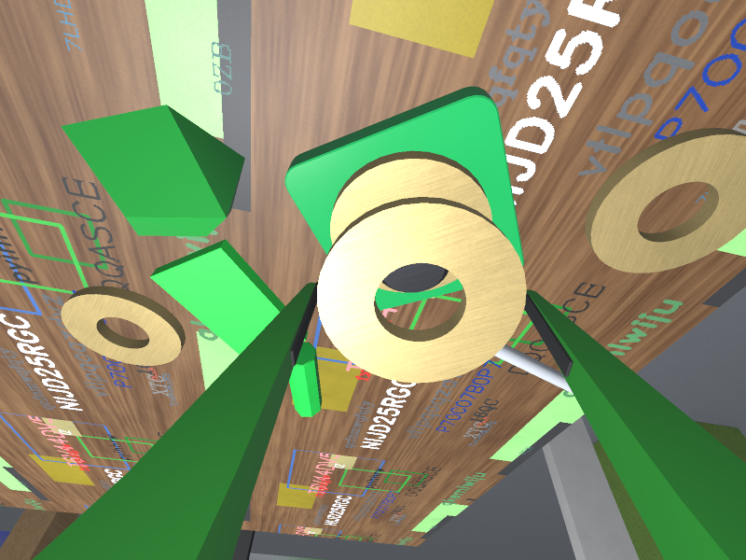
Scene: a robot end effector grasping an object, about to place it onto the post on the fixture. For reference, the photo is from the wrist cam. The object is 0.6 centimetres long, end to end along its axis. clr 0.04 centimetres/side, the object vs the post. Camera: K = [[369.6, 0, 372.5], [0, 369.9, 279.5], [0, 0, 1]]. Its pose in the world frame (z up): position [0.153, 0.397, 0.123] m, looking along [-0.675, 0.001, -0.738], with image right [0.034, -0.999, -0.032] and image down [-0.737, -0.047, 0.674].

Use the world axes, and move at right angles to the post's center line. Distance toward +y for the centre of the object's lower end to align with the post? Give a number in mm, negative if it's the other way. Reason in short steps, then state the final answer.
Move to the right ≈ -1.2 mm, along [0.17, -0.99, 0.00]
Move further from the camera ≈ 1.7 mm, along [-0.99, -0.17, 0.00]
y: -1.2 × -0.99 + 1.7 × -0.17 = 0.9 mm
So: +0.9
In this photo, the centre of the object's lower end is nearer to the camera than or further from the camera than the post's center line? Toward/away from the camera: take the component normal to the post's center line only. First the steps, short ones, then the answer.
Leading end at (418, 294), post at (412, 269)
Gap along the axis ≈ 12.7 mm
Pushed straight on, it lands at (415, 265)
Its miss has a component of 4.0 px nearer to the camera
Scale that way ≈ 2.42 px/mm
Offset = 4.0 / 2.42 = 1.7 mm
So: Nearer
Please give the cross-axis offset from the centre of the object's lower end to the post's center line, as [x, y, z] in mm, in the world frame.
[-1.8, 0.9, 0.0]
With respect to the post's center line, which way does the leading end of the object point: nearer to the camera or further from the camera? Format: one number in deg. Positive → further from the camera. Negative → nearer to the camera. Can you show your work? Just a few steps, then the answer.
If it were straight, the object would be seen about 45° from end-on
It's seen about 30° from end-on
Its tail end leans 45 - 30 = 15° nearer to the camera, so its leading end points further from the camera
So: +15
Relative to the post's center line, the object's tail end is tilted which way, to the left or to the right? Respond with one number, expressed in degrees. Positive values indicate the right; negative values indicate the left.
+1
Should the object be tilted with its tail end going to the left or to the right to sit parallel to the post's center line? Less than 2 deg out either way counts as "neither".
neither
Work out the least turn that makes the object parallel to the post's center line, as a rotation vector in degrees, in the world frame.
[1, -15, 0]
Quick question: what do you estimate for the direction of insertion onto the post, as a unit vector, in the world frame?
[0.00, 0.00, -1.00]
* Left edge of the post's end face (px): (380, 272)
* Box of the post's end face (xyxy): [380, 243, 444, 292]
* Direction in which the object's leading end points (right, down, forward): [0.04, -0.46, 0.89]
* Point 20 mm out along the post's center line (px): (415, 317)
